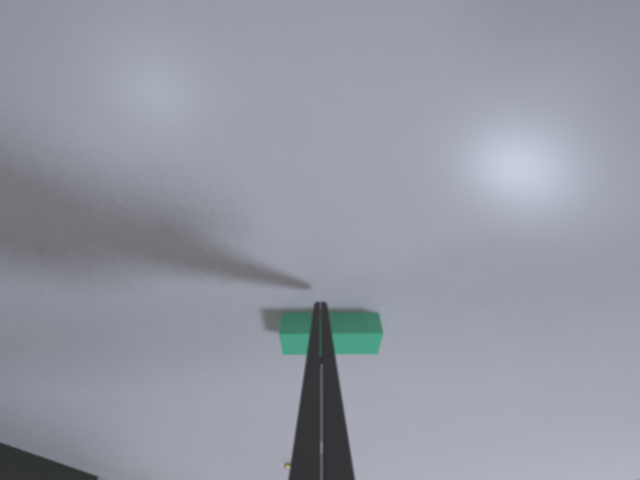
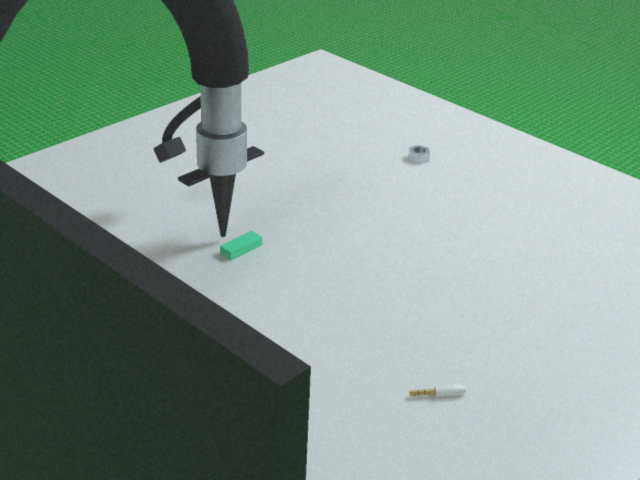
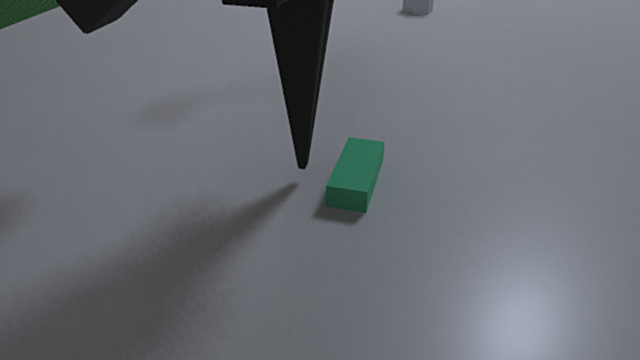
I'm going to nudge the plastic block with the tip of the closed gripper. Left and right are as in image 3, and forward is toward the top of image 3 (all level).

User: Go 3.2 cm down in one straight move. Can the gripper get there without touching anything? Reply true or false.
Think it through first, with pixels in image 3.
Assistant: Path of the gripper's tip: (303, 166) to (303, 210)
Height above the table: 0.9 cm to -2.3 cm
After 1.0 cm, a finger hits the table at (307, 178).
Answer: false
